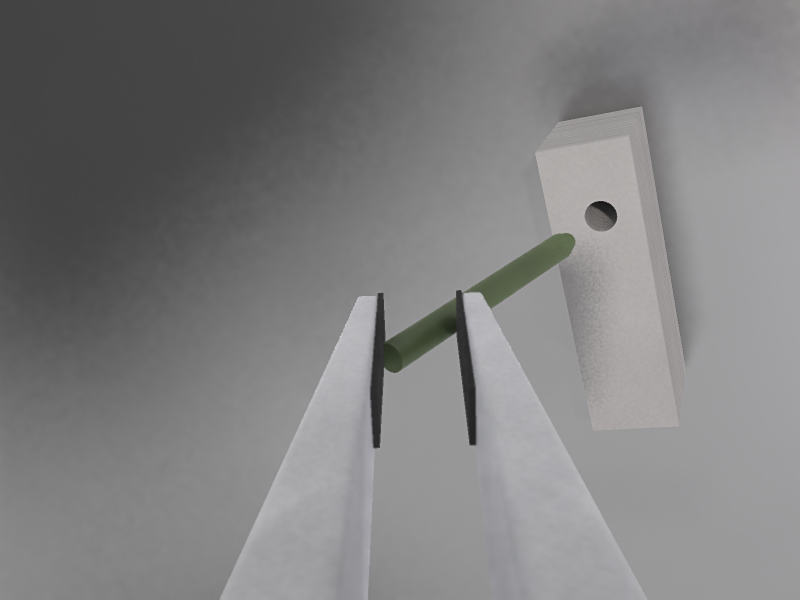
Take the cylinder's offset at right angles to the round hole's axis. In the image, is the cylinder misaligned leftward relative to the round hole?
Yes
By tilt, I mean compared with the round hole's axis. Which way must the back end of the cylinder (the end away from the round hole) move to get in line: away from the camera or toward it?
Toward it
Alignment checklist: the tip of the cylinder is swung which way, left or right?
right
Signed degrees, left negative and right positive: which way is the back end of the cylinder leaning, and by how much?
-18°
